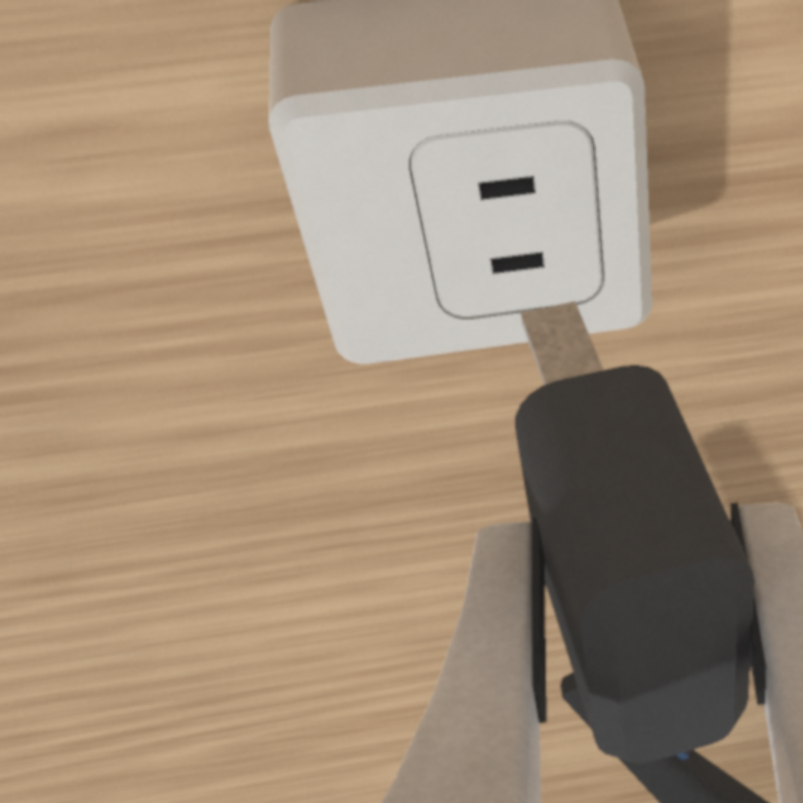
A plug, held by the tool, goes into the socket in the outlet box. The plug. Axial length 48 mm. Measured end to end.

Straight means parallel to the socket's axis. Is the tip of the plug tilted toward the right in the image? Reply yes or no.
no
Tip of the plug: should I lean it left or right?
Right.
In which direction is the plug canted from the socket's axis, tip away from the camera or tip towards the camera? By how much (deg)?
Away, 1°
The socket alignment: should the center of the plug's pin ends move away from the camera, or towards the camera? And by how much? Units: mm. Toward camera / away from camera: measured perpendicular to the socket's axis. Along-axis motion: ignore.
Away, 10.7 mm
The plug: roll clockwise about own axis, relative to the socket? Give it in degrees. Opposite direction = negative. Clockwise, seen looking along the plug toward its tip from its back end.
0
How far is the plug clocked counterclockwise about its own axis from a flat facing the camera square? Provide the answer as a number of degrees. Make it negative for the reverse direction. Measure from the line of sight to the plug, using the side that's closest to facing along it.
-10
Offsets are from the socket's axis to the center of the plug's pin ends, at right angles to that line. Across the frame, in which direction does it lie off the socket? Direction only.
right
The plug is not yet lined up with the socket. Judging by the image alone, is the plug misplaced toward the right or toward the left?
Toward the right
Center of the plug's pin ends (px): [553, 353]
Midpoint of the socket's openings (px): [512, 226]
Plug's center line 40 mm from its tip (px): [652, 617]
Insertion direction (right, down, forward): [-0.18, -0.78, 0.60]
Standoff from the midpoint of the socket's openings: 39.2 mm
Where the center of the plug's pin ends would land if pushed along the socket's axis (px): [516, 157]
